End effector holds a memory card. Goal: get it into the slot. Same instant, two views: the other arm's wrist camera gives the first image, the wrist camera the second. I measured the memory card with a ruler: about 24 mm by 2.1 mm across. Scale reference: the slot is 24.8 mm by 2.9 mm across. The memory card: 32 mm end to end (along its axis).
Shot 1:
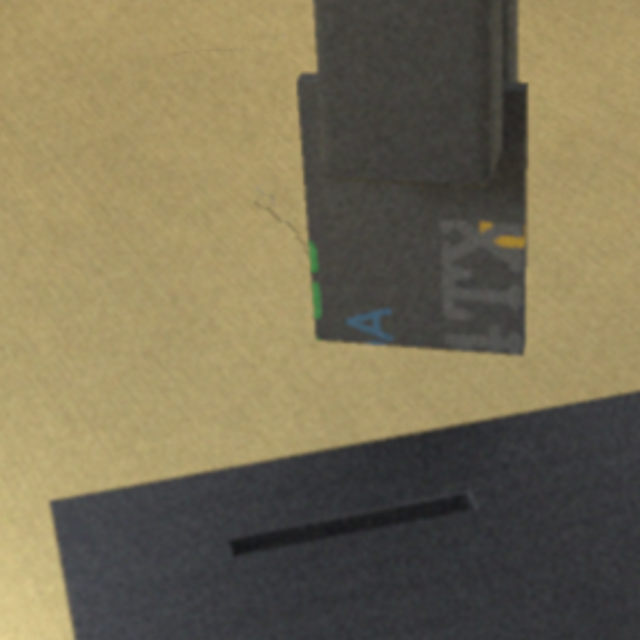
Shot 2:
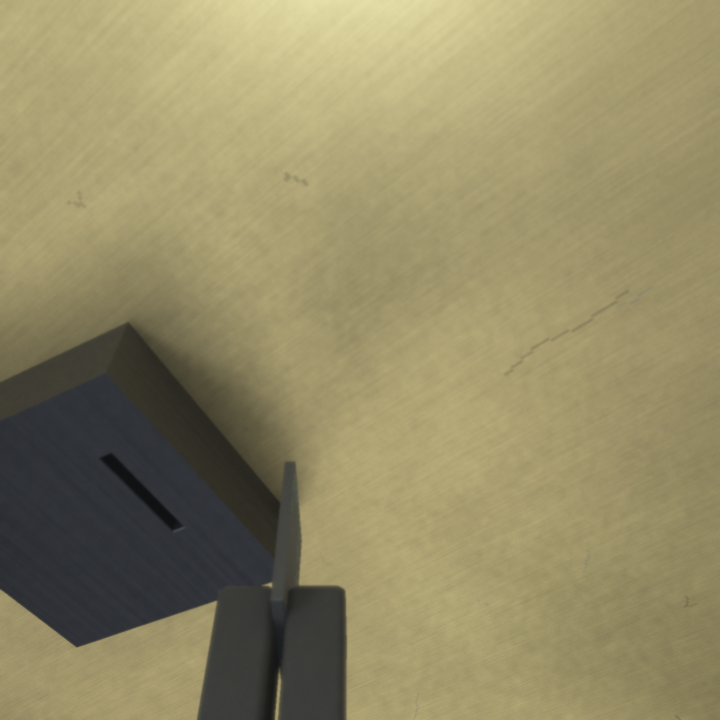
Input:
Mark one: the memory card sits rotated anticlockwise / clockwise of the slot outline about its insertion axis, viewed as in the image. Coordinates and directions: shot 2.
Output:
clockwise
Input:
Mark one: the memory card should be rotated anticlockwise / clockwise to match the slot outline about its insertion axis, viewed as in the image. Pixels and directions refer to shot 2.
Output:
anticlockwise
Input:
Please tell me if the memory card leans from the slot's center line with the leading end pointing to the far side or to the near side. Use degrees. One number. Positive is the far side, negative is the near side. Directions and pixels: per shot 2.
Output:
0
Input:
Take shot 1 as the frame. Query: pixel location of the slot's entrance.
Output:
[353, 522]
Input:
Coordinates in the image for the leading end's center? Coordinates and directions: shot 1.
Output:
[419, 344]
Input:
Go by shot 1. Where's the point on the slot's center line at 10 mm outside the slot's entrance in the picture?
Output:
[348, 441]
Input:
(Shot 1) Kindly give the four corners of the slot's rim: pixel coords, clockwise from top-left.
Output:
[228, 537], [467, 491], [476, 507], [234, 555]
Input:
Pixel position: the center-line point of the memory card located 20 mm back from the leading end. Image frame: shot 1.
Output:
[414, 185]
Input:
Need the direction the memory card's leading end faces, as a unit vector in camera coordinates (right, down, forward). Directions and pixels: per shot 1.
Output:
[0.04, 0.81, 0.59]
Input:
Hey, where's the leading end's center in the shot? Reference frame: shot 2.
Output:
[293, 502]
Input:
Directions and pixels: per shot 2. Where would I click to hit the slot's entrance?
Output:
[143, 494]
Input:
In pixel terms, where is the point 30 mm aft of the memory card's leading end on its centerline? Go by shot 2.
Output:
[282, 631]
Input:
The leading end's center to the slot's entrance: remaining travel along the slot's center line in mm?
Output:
1.7 mm
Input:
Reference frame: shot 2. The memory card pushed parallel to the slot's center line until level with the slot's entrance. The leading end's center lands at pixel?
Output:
[294, 496]
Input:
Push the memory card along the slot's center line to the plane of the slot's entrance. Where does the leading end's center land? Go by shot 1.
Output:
[420, 356]
